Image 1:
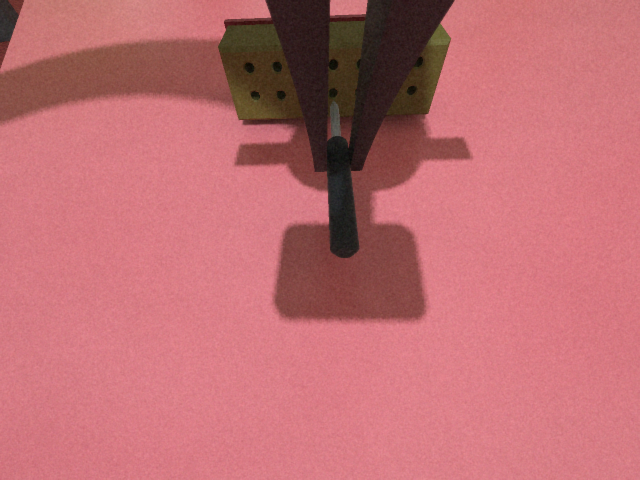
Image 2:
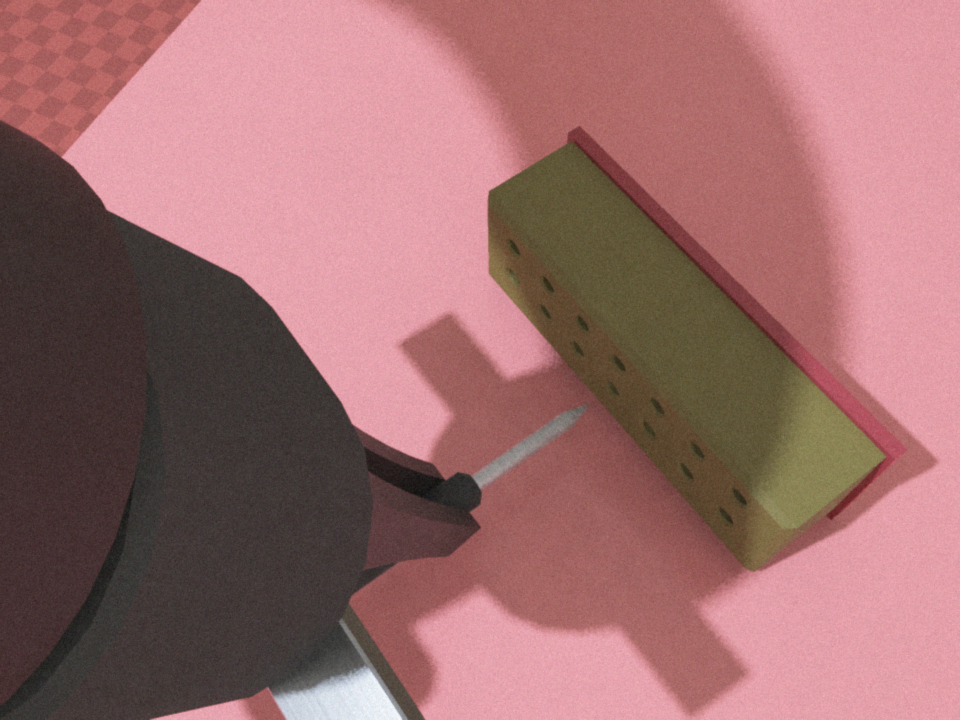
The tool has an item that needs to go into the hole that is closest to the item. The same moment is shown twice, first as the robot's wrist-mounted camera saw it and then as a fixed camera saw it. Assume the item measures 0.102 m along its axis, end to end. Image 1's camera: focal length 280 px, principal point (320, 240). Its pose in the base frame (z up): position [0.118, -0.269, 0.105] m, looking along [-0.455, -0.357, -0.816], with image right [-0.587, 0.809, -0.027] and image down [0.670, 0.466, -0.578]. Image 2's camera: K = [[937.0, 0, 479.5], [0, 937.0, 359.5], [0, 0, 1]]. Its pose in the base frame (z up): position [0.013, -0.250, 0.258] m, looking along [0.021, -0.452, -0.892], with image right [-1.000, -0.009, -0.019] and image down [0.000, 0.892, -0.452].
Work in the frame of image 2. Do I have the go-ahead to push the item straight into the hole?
Yes. It's lined up and straight, so guide it straight in.
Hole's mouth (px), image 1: (333, 93)
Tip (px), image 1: (333, 101)
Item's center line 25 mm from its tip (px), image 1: (335, 126)
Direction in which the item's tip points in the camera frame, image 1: [-0.01, -0.82, 0.58]
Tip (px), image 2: (588, 405)
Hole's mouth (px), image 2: (611, 389)
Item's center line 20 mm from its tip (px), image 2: (530, 445)
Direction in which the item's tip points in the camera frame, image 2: [0.81, -0.53, 0.25]
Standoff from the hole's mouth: 8.4 mm
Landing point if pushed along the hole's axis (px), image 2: (611, 388)
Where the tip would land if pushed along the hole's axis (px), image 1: (333, 93)

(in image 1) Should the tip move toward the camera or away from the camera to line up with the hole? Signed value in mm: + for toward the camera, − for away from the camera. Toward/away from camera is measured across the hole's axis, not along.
-0.2

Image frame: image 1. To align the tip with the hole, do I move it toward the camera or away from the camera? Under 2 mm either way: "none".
none
